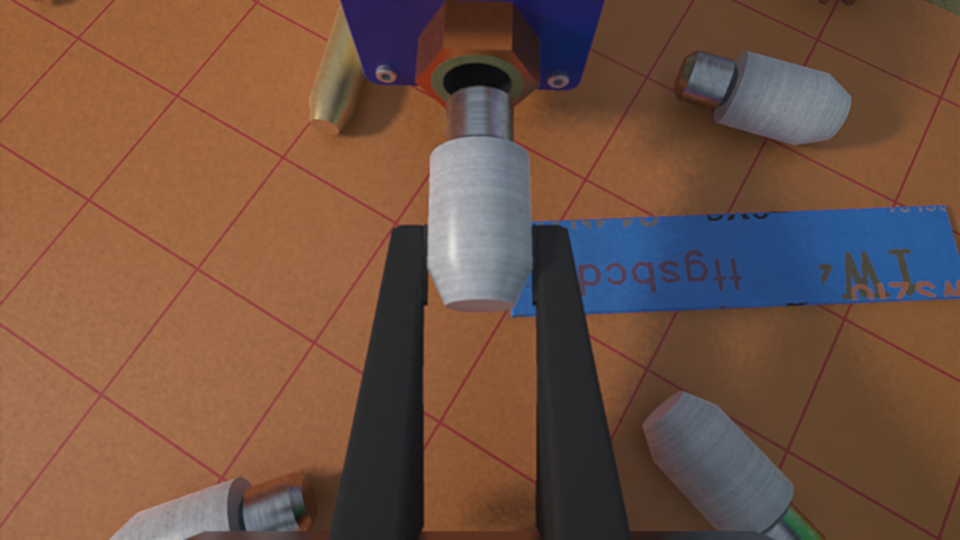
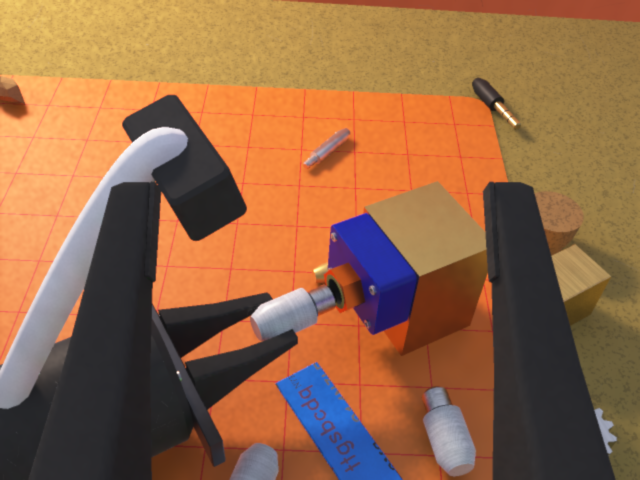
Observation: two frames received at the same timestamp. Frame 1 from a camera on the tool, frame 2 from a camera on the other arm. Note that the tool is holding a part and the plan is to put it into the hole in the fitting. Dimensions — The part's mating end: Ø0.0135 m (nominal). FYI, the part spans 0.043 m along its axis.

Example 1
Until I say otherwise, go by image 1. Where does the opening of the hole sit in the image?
[477, 84]
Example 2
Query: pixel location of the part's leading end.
[479, 97]
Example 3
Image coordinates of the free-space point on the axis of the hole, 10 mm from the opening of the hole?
[475, 129]
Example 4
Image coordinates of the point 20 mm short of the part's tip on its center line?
[479, 189]
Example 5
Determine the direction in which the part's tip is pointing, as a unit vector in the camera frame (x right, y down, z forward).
[0.00, -0.97, 0.26]
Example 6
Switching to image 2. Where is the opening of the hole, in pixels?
[335, 291]
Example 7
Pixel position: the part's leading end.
[332, 295]
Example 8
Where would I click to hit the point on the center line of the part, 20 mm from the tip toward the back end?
[297, 310]
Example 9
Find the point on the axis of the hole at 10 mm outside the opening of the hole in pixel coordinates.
[317, 298]
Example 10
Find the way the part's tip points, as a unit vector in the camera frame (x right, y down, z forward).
[0.86, -0.35, 0.36]
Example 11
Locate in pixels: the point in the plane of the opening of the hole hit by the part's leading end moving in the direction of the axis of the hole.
[335, 294]
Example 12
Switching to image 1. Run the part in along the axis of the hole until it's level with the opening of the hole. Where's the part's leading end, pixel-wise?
[480, 88]
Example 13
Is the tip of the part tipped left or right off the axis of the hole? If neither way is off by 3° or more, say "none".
none
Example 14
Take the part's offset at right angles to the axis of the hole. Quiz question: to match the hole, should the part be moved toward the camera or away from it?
Toward it
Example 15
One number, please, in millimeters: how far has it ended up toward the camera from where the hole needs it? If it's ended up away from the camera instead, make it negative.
-1.3 mm
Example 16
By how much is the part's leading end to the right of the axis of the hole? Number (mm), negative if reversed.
0.6
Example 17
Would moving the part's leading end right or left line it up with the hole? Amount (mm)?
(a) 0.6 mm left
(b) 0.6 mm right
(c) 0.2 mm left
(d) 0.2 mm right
a
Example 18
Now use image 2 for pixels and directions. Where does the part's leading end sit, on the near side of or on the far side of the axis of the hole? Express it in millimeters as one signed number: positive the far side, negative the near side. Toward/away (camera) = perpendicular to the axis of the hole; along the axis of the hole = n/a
0.7
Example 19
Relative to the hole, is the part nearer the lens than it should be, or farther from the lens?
Farther
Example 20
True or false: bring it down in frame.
False
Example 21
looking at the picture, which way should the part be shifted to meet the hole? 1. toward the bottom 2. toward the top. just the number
2
